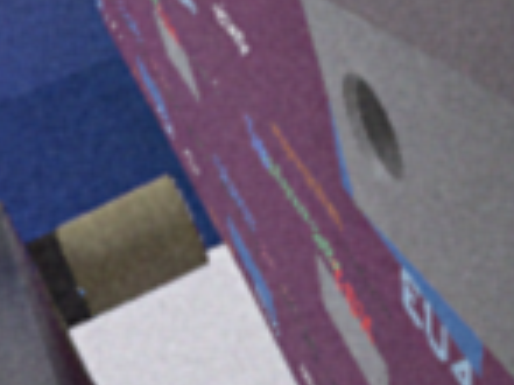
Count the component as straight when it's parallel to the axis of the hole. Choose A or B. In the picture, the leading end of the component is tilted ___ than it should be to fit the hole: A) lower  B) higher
B
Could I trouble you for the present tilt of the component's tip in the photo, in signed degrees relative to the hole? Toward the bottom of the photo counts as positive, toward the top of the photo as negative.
-4°
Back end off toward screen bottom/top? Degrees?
Toward screen bottom, 4°
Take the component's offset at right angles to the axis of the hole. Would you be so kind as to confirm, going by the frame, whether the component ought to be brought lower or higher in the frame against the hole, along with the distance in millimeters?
Higher, 1.0 mm
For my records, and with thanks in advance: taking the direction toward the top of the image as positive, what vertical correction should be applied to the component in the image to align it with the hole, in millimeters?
+1.0 mm
